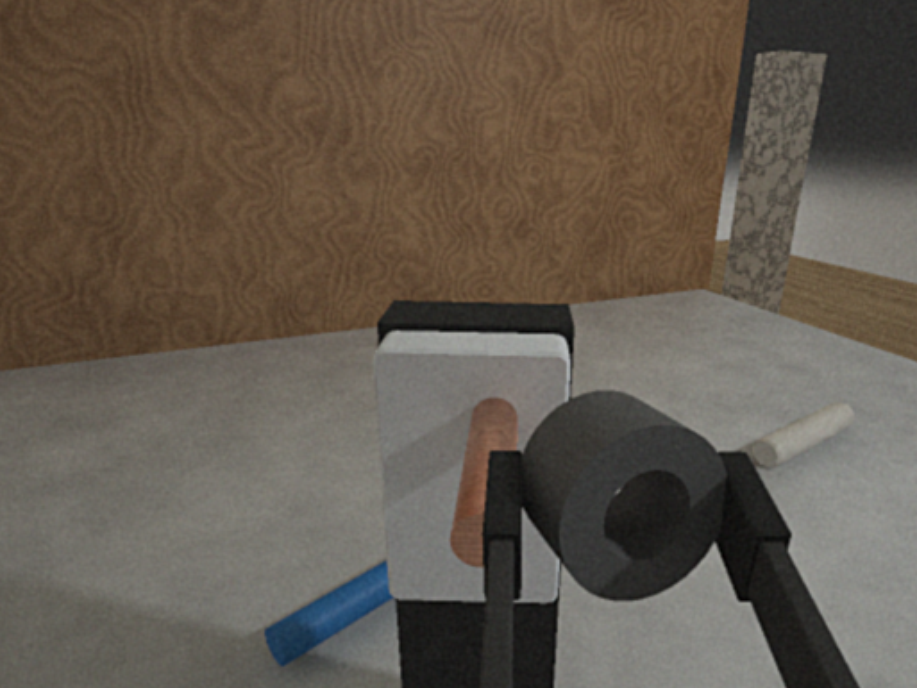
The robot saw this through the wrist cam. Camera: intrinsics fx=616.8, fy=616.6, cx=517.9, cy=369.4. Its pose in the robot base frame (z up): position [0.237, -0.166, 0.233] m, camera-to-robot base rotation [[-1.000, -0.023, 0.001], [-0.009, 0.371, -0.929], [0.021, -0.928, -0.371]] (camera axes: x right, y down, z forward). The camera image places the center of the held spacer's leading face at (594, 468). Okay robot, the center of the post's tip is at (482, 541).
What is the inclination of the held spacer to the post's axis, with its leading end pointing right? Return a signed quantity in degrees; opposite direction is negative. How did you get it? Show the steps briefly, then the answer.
Leading end at (594, 468)
10 mm back along its center line: (623, 494)
If it were straight, that would be at (601, 502)
The difference has a component of 22.9 px right
At about 6.55 px/mm, that's 22.9 / 6.55 = 3.5 mm
Its back end leans asin(3.5 / 10) = 20° that way, so its leading end points left
So: -20
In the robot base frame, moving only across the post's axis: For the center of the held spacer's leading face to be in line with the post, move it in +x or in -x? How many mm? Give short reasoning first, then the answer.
Move right ≈ -20.3 mm, along [-1.00, 0.00, 0.05]
Move away from the camera ≈ 19.1 mm, along [-0.05, 0.00, -1.00]
x: -20.3 × -1.0 + 19.1 × -0.05 = 19.3 mm
So: 19.3 mm +x
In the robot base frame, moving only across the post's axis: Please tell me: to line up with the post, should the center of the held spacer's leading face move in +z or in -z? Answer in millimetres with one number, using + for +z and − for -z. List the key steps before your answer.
Move right ≈ -20.3 mm, along [-1.00, 0.00, 0.05]
Move away from the camera ≈ 19.1 mm, along [-0.05, 0.00, -1.00]
z: -20.3 × 0.05 + 19.1 × -1.0 = -20.1 mm
So: -20.1
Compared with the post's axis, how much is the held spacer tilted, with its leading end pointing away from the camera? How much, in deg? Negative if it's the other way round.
5
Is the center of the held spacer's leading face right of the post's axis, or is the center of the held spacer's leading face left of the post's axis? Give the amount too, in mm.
20.3 mm right
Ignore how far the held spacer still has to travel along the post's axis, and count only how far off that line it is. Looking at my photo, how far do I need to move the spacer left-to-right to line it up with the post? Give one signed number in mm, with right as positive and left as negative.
-20.3 mm
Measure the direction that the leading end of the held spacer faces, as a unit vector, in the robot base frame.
[0.35, -0.93, -0.10]
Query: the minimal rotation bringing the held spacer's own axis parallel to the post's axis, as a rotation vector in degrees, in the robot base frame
[-6, 0, -20]
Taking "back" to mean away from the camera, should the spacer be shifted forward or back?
back
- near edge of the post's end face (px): (480, 514)
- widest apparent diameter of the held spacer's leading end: 164 px
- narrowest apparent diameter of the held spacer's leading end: 134 px
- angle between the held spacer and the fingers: 23°
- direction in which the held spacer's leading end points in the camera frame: [-0.34, -0.26, 0.91]
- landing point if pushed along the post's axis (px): (590, 450)
